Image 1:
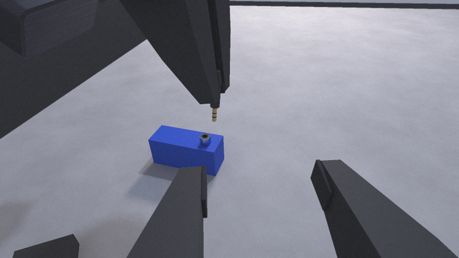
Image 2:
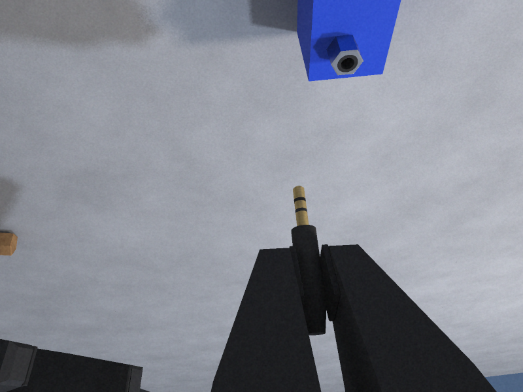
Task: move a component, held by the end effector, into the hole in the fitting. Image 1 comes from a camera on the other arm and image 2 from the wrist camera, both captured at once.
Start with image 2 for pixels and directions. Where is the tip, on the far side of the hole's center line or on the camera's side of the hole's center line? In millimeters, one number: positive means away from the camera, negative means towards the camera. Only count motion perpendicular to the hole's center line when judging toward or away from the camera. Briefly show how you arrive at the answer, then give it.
Image 2: tip at (298, 187), hole at (347, 63)
Image 1: tip at (214, 120), hole at (204, 136)
Let g be the gap along the axis, d the offset away from image 2's camera, and s the offset to the right in image 2
s ≈ -23.6 mm
In image 2 it looks 28.5 mm out along the axis: 0.65 g + 0.76 d + 0.1 s = 28.5
In image 1 it looks 11.2 mm out along the axis: 0.8 g - 0.11 d + 0.58 s = 11.2
Solving: g = 32.8 mm, d = 12.5 mm
Answer: +12.5
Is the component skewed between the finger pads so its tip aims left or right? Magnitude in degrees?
0°
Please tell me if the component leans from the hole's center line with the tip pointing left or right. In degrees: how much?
right, 3°
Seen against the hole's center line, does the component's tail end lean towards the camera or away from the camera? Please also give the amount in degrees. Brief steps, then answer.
Tip at (298, 187)
30 mm back along its center line: (310, 284)
If it were straight, that would be at (314, 280)
The difference has a component of 4.4 px away from the camera
At about 1.47 px/mm, that's 4.4 / 1.47 = 3.0 mm
Its tail end leans asin(3.0 / 30) = 6° that way, so its tip points towards the camera
Answer: away, 6°
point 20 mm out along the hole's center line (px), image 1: (203, 118)
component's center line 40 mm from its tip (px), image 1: (216, 74)
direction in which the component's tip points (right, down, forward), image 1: [-0.08, 0.78, 0.62]
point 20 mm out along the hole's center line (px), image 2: (362, 107)
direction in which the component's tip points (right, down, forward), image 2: [-0.06, -0.88, 0.47]
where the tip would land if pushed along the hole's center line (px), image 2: (285, 112)
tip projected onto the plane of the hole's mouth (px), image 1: (216, 153)
